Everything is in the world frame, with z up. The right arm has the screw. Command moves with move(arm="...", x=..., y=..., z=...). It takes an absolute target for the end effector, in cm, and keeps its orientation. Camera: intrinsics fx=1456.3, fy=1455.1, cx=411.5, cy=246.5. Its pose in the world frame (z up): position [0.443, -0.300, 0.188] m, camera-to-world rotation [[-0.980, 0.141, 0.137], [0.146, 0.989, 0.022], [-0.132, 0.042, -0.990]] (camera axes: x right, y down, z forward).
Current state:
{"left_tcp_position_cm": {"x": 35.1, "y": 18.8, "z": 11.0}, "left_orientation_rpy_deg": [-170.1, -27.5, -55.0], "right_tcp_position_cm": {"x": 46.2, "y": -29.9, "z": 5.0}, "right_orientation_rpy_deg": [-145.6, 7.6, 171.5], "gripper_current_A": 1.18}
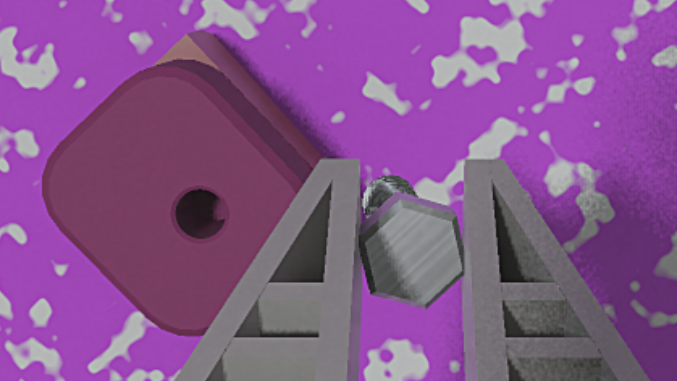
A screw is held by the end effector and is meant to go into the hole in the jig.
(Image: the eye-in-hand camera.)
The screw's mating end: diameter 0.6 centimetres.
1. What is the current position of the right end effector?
{"x": 46.2, "y": -29.9, "z": 5.0}
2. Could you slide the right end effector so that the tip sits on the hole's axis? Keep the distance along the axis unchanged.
move(arm="right", x=48.7, y=-29.7, z=5.2)
